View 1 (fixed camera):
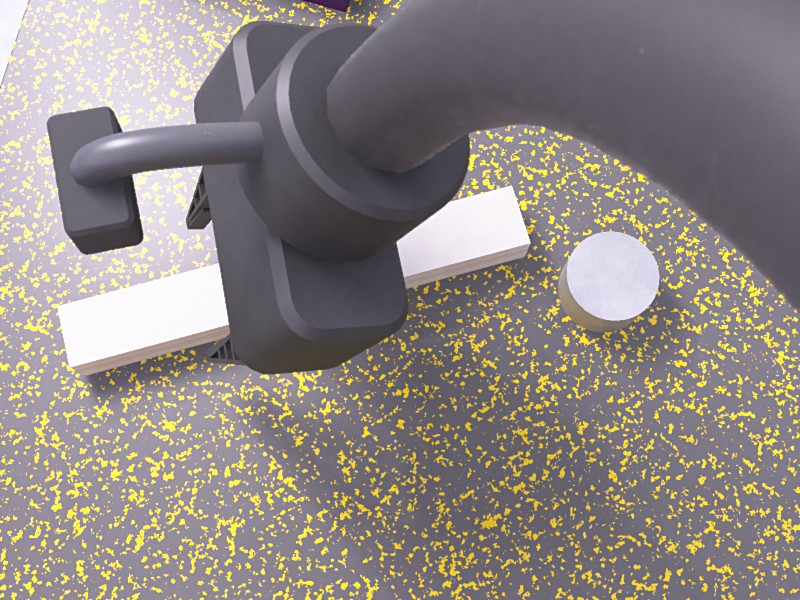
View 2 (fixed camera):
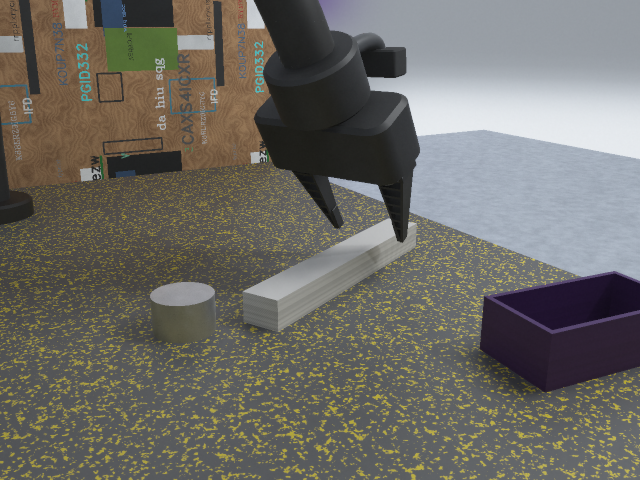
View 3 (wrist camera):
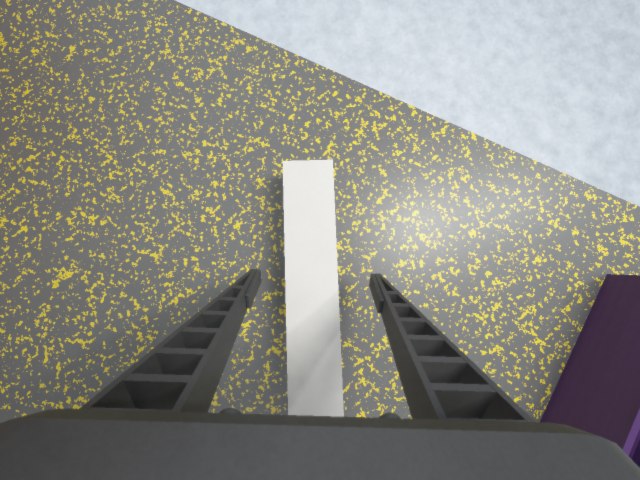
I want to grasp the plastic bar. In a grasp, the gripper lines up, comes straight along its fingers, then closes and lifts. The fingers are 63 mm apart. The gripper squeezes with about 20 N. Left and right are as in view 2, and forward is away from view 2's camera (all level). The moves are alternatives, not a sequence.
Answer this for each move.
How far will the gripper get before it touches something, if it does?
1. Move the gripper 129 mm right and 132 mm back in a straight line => About 152 mm
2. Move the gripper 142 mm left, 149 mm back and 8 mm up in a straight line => All the way
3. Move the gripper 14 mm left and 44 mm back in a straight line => All the way
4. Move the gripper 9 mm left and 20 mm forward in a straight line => All the way
